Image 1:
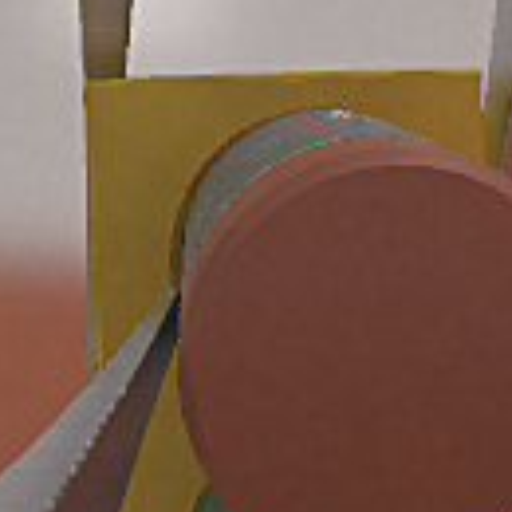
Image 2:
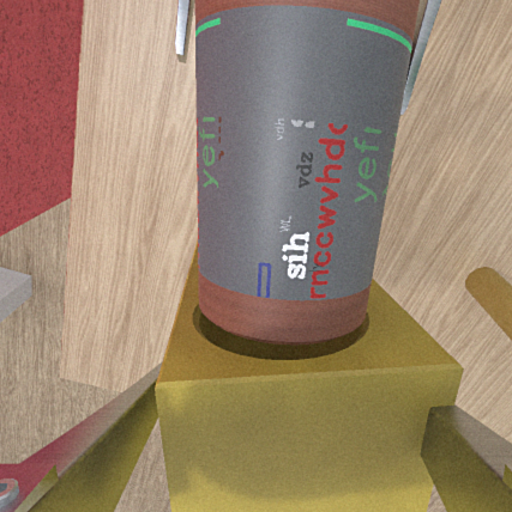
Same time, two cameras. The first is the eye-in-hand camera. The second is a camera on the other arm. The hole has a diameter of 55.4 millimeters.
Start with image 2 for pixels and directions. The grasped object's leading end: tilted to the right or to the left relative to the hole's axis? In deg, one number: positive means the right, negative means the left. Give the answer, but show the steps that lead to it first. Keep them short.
Leading end at (282, 306)
50 mm back along its center line: (295, 144)
If it were straight, that would be at (286, 143)
The difference has a component of 8.4 px to the right
At about 3.59 px/mm, that's 8.4 / 3.59 = 2.3 mm
Its rear end leans asin(2.3 / 50) = 3° that way, so its leading end points to the left
=> -3
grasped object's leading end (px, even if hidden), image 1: (321, 241)
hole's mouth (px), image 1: (318, 256)
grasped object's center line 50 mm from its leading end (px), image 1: (353, 294)
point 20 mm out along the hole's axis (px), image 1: (334, 273)
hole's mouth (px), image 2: (281, 310)
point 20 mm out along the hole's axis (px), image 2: (282, 255)
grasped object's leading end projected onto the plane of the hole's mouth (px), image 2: (281, 315)
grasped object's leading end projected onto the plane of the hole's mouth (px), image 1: (318, 239)
